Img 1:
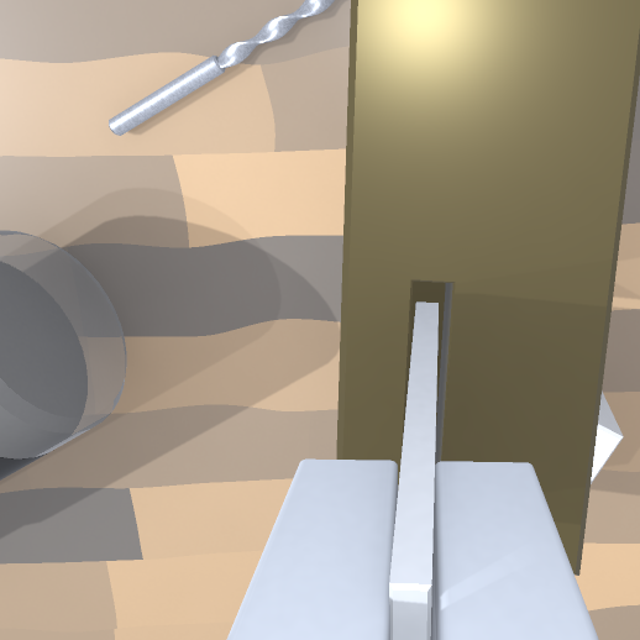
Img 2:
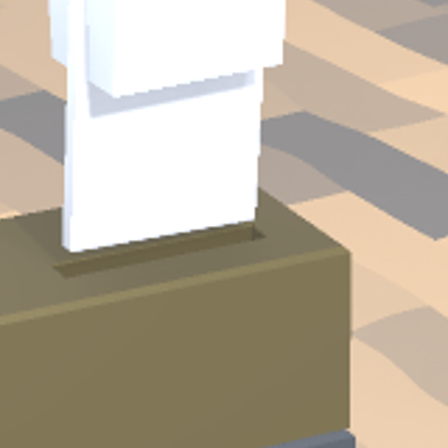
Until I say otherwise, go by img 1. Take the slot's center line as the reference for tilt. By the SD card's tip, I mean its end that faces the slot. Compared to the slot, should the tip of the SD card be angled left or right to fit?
Left.

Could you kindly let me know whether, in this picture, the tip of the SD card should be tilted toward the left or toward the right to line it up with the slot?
The tip should be tilted toward the left.

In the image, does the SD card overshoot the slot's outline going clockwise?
No.

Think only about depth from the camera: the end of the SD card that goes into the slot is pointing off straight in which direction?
Toward the camera

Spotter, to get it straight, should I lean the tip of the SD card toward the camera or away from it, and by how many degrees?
Away from the camera, 2°

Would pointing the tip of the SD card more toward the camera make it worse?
Yes
